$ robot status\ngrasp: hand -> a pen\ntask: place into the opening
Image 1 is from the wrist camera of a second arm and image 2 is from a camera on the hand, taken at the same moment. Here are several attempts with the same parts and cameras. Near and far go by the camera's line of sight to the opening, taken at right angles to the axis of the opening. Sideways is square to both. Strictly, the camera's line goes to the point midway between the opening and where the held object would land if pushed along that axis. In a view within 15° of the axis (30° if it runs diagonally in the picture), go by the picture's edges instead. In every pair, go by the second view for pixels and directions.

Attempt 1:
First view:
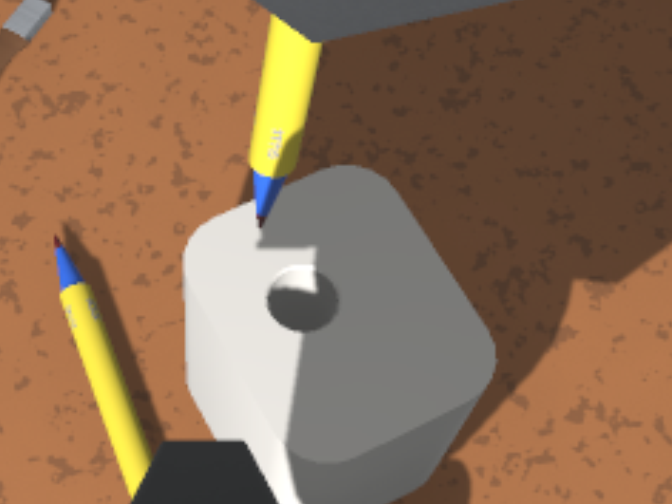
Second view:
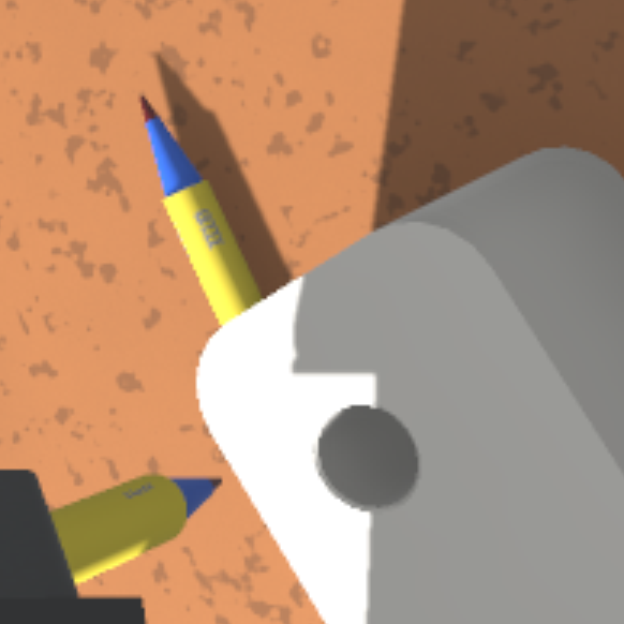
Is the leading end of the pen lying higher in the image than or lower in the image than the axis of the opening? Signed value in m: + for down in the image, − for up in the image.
-0.007
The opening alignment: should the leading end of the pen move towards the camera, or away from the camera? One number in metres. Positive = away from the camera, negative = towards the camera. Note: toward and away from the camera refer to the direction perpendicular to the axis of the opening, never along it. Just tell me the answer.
-0.006
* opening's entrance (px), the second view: [365, 457]
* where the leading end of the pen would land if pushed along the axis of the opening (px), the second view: [294, 431]
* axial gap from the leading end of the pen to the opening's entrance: 0.018 m

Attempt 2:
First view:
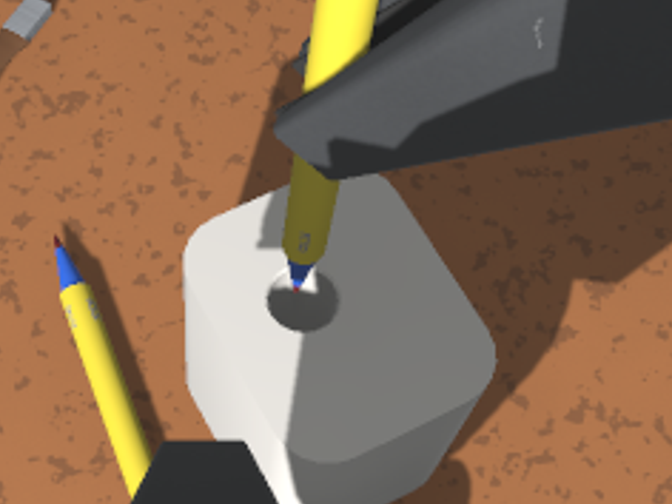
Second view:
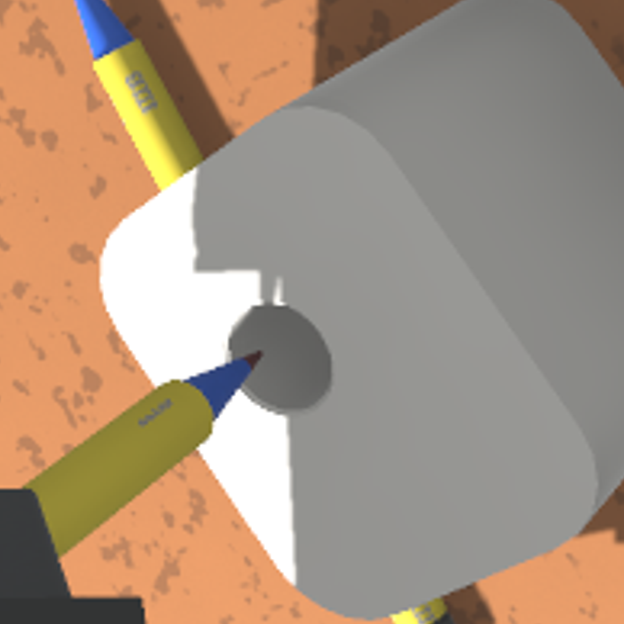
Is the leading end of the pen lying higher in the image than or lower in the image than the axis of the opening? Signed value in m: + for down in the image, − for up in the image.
-0.002
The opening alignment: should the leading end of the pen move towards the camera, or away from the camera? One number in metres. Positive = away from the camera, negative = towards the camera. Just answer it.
-0.001
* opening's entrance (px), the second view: [276, 359]
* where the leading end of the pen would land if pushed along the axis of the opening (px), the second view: [264, 350]
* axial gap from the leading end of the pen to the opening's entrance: 0.001 m

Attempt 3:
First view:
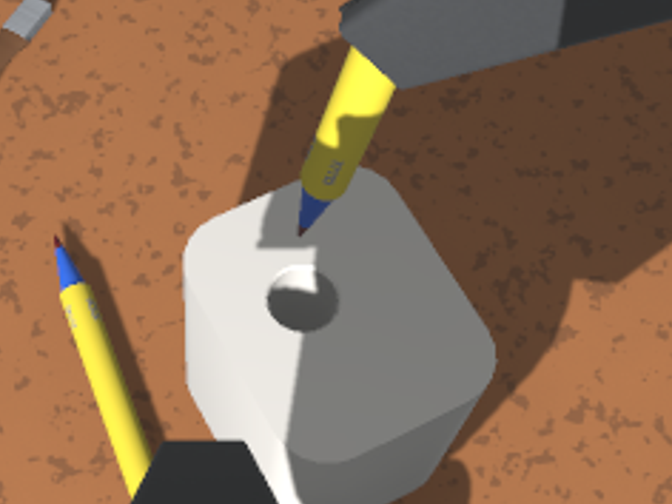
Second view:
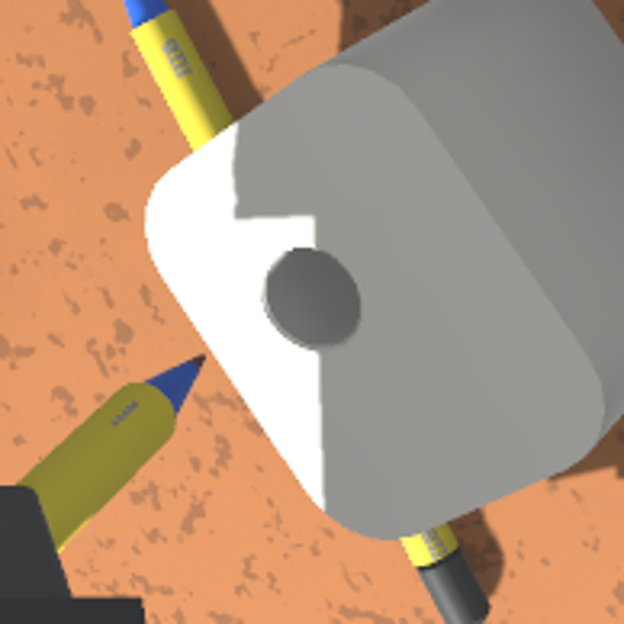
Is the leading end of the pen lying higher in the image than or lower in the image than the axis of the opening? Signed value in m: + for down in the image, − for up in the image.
-0.002
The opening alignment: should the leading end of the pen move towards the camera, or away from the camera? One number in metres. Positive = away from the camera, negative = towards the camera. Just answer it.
-0.002
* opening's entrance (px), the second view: [309, 298]
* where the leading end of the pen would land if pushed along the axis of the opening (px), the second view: [290, 292]
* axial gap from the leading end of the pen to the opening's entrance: 0.019 m

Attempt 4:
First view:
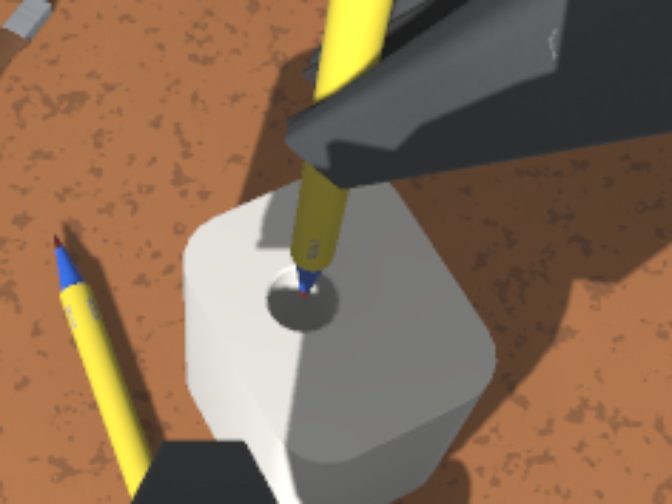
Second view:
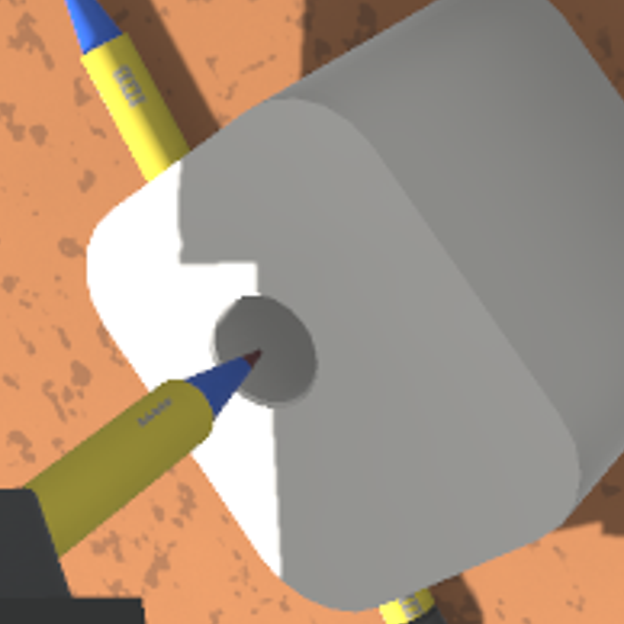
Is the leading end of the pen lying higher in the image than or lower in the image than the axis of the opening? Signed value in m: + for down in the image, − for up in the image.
0.000
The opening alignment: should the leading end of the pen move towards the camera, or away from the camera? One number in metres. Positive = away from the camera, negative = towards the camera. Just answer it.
0.000
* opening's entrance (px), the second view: [261, 351]
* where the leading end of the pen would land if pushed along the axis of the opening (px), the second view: [261, 351]
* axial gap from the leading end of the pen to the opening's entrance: 0.000 m

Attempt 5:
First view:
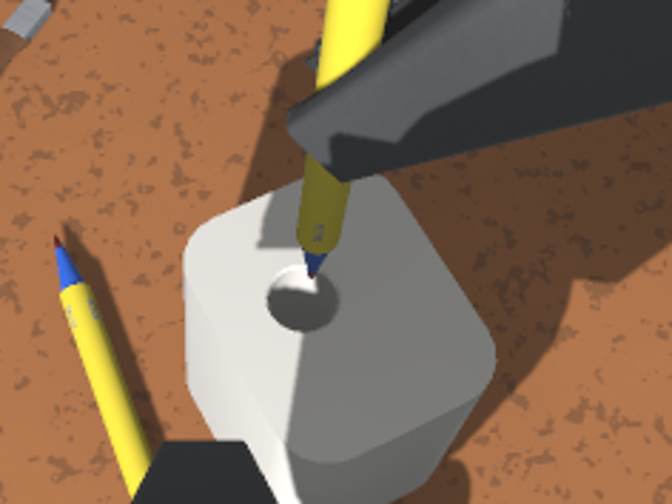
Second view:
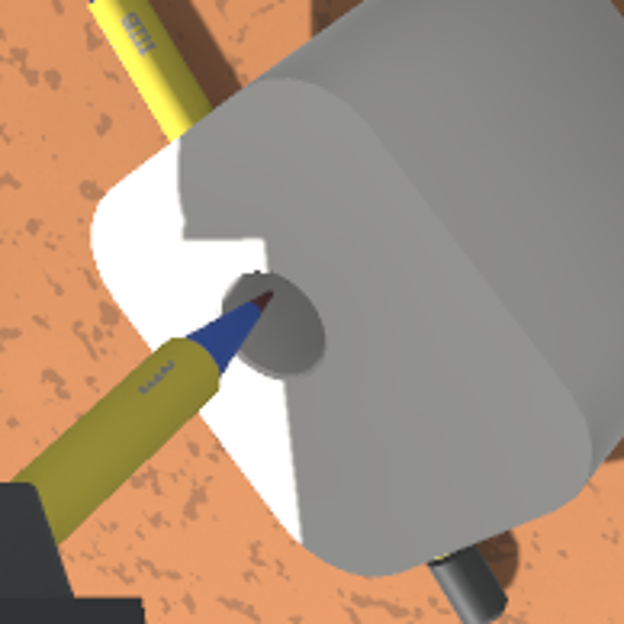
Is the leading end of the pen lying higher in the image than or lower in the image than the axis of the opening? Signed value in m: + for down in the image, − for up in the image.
-0.002
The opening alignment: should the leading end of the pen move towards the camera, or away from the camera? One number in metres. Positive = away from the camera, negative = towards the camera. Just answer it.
0.003
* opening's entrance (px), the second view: [269, 325]
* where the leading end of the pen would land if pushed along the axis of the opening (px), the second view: [271, 292]
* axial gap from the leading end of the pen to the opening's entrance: 0.000 m
